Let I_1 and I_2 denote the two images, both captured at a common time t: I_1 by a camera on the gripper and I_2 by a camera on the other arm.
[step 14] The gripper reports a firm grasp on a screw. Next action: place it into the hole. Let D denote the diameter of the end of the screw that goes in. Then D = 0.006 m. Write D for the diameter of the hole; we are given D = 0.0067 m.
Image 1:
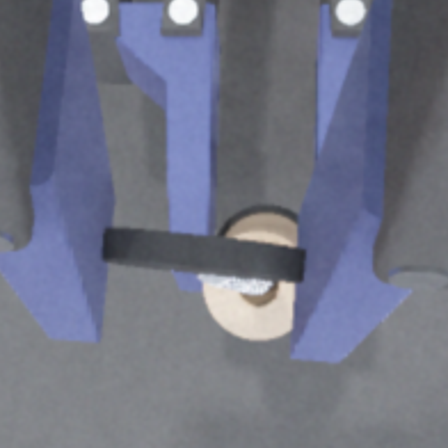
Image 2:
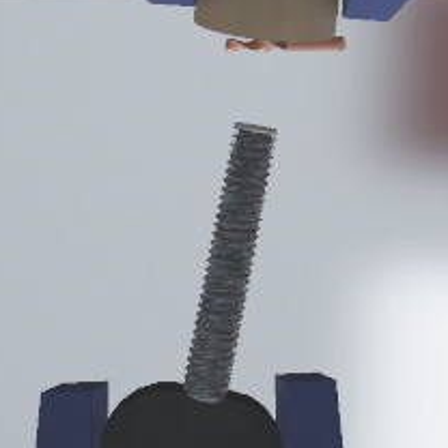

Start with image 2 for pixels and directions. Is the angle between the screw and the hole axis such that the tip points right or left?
right
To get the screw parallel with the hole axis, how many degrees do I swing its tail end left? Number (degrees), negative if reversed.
-5
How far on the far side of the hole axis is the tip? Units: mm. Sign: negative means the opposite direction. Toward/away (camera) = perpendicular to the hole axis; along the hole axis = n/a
-4
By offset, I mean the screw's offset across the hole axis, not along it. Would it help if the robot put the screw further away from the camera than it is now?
Yes
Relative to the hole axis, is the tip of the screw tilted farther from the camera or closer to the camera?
farther
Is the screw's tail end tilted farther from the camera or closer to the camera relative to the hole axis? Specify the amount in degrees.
13° closer
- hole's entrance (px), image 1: (258, 286)
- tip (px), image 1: (256, 274)
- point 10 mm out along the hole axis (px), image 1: (254, 298)
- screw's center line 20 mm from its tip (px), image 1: (235, 267)
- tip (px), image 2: (256, 126)
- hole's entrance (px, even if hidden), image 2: (264, 26)
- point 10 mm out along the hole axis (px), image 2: (256, 101)
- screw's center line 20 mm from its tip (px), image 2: (225, 283)
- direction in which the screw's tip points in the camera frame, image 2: [0.19, -0.98, 0.04]
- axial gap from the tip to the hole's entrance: 12 mm
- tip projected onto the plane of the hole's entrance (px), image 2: (266, 33)
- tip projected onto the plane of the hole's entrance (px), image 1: (260, 261)
